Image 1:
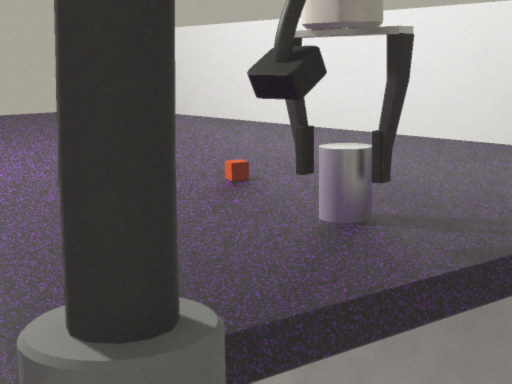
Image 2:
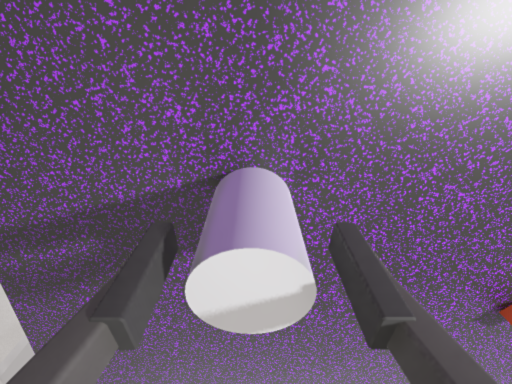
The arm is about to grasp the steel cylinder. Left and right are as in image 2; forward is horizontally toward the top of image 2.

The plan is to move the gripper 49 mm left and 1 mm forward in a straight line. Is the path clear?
No.
